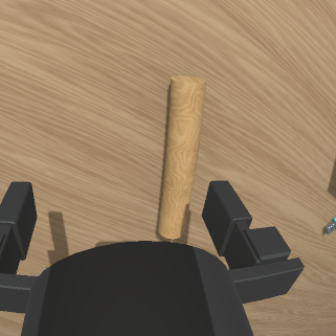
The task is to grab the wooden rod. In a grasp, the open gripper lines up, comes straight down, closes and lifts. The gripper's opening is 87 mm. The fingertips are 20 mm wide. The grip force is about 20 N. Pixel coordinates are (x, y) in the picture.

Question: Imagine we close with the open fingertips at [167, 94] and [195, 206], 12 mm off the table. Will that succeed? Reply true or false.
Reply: false
